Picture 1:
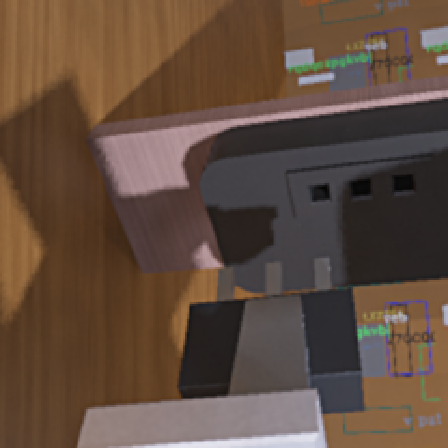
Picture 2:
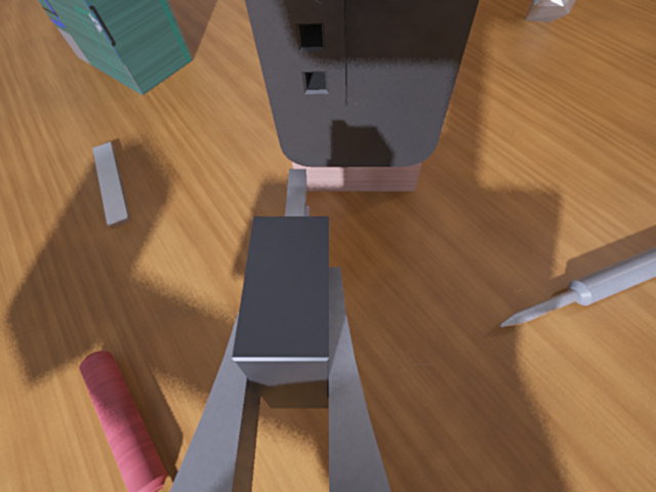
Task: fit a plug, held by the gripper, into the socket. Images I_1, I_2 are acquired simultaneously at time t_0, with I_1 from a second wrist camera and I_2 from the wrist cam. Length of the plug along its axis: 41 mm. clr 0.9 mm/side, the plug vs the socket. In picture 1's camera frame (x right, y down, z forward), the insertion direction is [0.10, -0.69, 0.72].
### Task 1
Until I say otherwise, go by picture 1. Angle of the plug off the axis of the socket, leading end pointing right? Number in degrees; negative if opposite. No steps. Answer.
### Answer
-6

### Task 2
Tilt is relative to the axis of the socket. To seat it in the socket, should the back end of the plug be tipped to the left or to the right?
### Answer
left

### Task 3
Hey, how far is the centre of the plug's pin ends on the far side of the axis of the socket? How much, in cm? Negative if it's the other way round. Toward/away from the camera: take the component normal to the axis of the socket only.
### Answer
0.26

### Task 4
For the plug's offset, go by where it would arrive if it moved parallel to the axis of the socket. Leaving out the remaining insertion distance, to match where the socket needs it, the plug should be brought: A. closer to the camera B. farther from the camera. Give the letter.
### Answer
A

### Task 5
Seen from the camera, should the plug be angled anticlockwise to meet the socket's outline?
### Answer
Yes

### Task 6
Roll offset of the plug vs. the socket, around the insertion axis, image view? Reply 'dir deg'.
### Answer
cw 3

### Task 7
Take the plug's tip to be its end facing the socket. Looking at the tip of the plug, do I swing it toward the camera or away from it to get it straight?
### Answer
Away

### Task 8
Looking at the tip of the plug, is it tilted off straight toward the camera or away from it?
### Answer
Toward
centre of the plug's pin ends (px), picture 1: (274, 268)
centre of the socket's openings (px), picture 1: (360, 189)
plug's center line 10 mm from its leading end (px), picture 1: (274, 295)
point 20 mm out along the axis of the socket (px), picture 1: (360, 231)
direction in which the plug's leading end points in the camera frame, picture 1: [0.00, -0.71, 0.70]
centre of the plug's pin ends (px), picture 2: (301, 210)
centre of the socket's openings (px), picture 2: (311, 38)
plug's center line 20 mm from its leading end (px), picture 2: (297, 284)
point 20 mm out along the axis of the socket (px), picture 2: (304, 94)
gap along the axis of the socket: 3.51 cm
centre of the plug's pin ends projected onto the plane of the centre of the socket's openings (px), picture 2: (311, 111)
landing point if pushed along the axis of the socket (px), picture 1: (286, 191)

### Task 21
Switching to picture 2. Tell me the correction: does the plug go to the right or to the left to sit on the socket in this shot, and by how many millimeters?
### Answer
To the left, 2.0 millimeters

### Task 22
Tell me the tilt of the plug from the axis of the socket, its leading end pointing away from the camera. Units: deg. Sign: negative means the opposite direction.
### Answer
6

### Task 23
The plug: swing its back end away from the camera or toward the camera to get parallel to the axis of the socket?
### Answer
away
